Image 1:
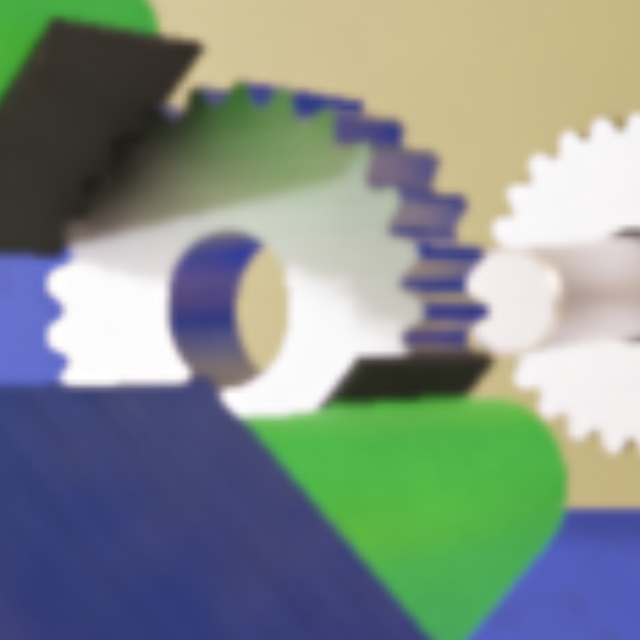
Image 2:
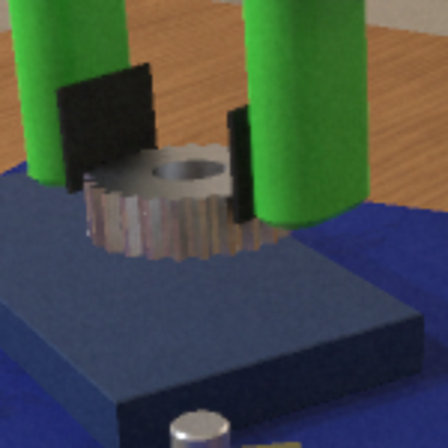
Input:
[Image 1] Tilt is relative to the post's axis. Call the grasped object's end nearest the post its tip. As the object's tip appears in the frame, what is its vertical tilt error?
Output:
Tip tilted down

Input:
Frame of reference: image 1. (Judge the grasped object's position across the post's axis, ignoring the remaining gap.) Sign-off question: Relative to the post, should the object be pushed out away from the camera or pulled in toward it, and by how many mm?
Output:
Out away from the camera, 1.6 mm

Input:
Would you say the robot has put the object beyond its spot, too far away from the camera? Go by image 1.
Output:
No

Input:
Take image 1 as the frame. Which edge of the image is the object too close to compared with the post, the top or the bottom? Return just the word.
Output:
top

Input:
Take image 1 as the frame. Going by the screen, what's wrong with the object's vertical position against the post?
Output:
It's high

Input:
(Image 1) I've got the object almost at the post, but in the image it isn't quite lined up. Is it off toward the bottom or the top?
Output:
top
